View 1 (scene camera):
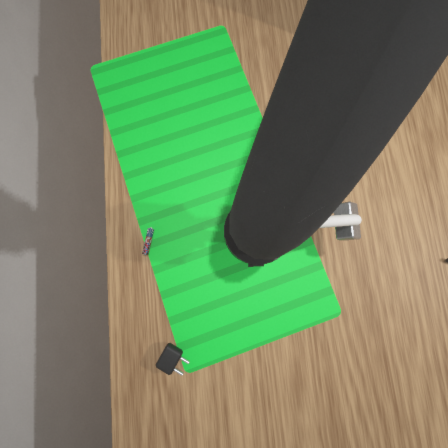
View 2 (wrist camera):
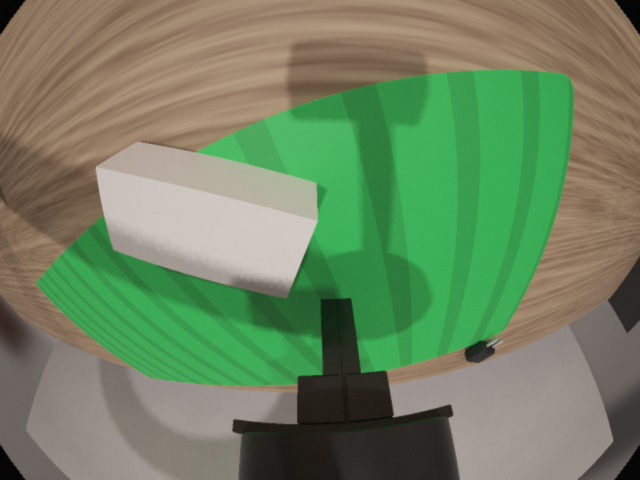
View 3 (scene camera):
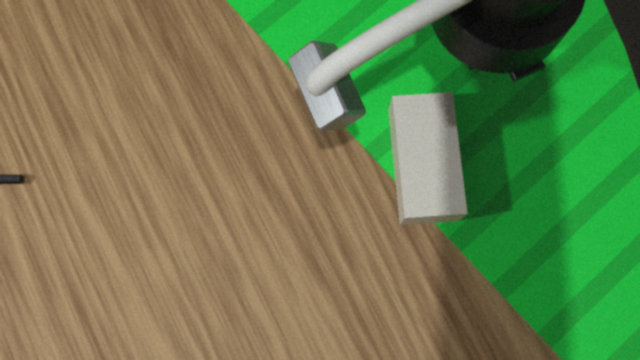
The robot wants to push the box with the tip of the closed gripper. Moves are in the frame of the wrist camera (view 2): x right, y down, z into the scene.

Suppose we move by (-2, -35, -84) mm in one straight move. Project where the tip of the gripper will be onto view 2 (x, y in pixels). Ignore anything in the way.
(353, 246)

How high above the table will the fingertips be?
53 mm

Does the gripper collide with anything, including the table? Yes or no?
No
